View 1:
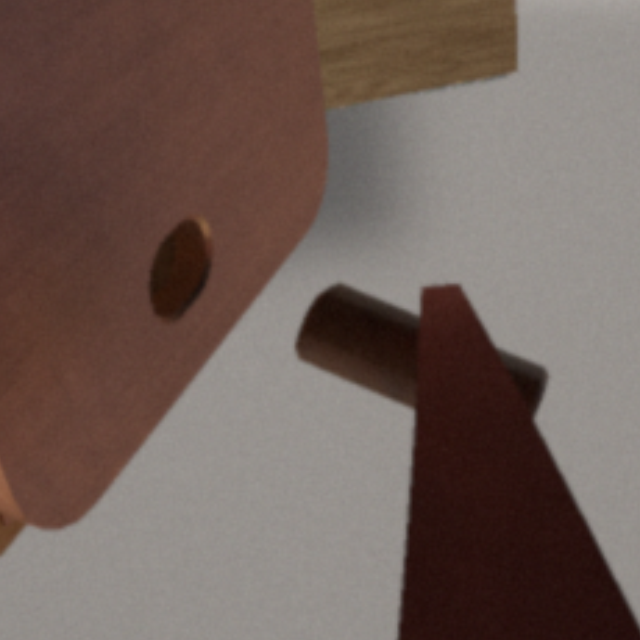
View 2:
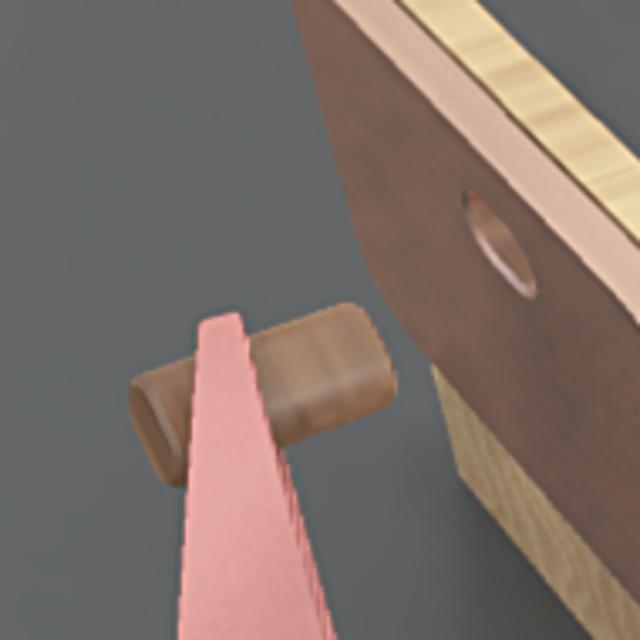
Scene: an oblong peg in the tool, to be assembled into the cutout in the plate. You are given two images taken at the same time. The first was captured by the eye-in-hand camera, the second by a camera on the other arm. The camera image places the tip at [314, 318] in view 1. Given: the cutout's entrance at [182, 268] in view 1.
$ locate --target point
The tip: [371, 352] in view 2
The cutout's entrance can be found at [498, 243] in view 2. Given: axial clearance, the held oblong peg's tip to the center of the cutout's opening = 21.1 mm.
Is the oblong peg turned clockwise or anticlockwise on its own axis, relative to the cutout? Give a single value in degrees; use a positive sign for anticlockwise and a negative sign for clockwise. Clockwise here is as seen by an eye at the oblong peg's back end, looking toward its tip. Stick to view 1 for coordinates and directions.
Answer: -24
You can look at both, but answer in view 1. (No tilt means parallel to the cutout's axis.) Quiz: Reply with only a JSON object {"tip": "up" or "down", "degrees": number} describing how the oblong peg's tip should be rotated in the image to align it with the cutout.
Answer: {"tip": "down", "degrees": 14}
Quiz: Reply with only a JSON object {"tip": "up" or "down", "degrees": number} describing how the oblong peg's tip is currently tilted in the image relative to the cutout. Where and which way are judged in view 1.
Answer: {"tip": "up", "degrees": 14}
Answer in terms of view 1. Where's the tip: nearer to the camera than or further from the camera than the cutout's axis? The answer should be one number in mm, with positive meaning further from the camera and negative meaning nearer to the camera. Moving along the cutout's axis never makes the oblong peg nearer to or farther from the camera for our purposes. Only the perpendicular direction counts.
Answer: -3.6
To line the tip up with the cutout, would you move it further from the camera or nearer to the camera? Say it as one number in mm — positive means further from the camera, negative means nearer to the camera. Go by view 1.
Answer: 3.6
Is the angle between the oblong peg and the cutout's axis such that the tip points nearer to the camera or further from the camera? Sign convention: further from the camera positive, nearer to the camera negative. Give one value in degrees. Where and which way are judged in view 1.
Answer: -10
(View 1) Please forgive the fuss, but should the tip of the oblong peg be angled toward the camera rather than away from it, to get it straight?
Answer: No
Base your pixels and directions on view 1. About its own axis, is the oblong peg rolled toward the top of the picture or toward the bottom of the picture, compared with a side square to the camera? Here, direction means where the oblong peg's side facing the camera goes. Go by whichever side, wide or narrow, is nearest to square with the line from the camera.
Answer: Down
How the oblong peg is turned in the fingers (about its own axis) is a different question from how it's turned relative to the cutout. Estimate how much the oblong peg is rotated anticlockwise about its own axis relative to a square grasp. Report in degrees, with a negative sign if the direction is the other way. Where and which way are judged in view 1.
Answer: -24
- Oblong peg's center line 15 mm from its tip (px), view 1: [429, 366]
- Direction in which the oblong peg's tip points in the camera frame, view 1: [-0.90, -0.36, 0.24]
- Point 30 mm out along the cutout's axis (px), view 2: [286, 368]
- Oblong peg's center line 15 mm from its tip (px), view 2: [259, 394]
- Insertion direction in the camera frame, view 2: [0.81, -0.46, 0.38]
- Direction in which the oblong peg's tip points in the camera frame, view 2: [0.79, -0.23, 0.57]
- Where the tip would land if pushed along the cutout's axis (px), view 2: [520, 264]
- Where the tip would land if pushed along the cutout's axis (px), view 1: [164, 293]
